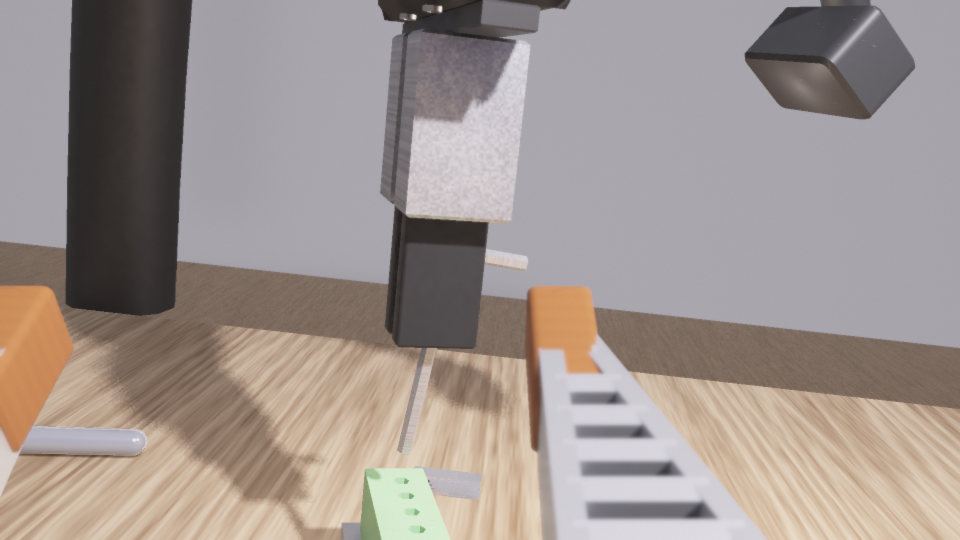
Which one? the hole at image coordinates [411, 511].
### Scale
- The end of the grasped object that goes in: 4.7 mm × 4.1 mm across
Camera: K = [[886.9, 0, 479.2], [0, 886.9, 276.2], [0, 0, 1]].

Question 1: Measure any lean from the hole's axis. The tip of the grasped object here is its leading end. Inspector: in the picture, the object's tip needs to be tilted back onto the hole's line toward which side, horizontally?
Right
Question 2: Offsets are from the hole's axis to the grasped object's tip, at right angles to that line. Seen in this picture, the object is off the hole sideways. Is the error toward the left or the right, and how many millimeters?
Toward the left, 4.0 mm
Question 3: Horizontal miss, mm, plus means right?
-4.0 mm
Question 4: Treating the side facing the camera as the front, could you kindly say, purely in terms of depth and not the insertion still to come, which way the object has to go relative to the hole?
Toward the front
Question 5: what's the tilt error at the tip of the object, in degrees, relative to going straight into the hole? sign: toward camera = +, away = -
-3°
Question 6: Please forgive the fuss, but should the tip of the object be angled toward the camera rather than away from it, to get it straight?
Yes
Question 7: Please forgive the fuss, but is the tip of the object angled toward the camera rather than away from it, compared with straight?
No
